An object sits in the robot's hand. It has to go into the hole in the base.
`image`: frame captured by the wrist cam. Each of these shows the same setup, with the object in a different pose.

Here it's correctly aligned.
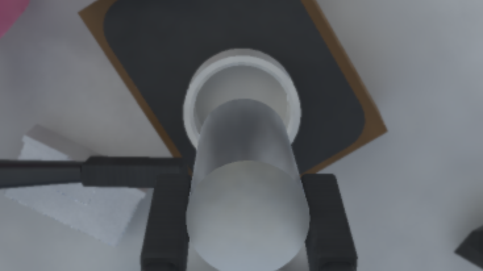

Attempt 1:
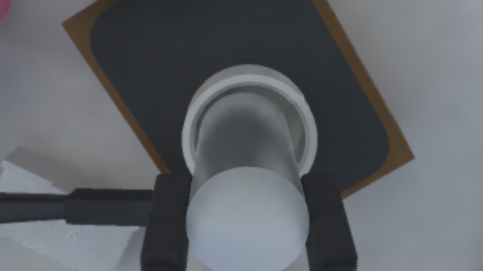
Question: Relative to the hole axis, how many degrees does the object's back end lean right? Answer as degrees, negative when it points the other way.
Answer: -0.2
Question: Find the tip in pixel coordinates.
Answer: (244, 135)
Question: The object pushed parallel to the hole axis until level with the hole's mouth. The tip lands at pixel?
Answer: (244, 134)
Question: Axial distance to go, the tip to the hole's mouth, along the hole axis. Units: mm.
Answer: Can't tell exactly from nearly end-on: probably 0 to 14 mm. A look from the side would settle it.

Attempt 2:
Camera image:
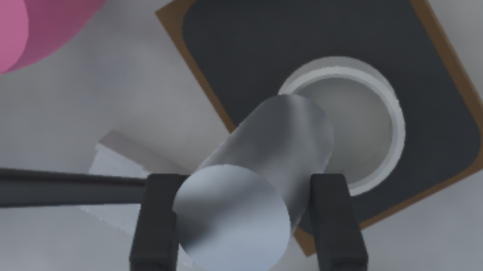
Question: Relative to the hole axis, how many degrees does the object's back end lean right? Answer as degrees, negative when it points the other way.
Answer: -8.0
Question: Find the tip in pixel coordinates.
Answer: (289, 137)
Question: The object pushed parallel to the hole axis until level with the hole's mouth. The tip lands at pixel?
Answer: (290, 133)
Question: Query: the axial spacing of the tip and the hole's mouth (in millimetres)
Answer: 3.0 mm

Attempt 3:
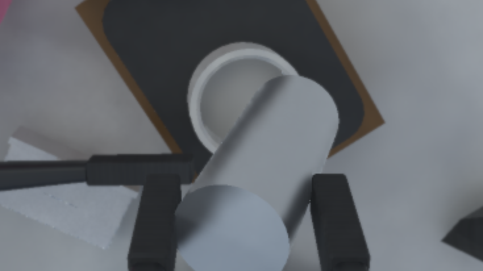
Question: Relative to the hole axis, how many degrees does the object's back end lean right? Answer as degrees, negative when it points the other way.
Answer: -22.4
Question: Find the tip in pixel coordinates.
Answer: (293, 117)
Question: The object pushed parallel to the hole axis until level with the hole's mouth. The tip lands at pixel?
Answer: (271, 92)
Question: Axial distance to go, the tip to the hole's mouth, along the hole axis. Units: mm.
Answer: Can't tell exactly from nearly end-on: probably 24 to 43 mm. A look from the side would settle it.

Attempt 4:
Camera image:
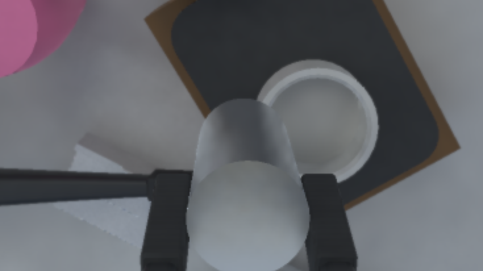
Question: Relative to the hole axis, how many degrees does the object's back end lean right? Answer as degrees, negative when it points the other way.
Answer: 0.0
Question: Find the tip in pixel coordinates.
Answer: (243, 142)
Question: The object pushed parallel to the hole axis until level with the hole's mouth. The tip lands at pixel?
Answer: (242, 122)
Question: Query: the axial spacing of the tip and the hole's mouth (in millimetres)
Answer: 17.3 mm

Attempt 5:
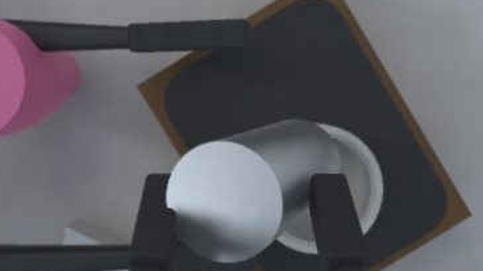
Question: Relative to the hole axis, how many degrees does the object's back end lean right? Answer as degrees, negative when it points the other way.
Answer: -18.8
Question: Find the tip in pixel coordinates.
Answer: (296, 163)
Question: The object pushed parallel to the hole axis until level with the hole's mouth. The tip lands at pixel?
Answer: (293, 160)
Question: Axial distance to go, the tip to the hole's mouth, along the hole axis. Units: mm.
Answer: Can't tell exactly from nearly end-on: probably 4 to 21 mm. A look from the side would settle it.

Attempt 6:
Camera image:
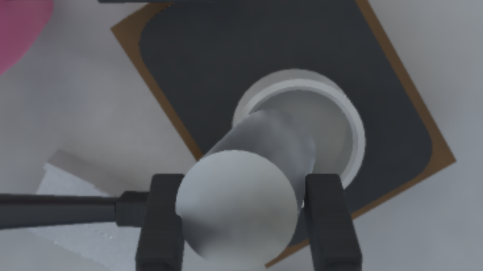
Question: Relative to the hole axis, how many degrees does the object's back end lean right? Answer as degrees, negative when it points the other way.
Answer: -8.0
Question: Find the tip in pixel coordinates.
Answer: (270, 153)
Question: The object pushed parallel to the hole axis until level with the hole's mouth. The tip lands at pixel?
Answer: (270, 148)
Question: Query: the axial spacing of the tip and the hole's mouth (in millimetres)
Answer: 3.5 mm
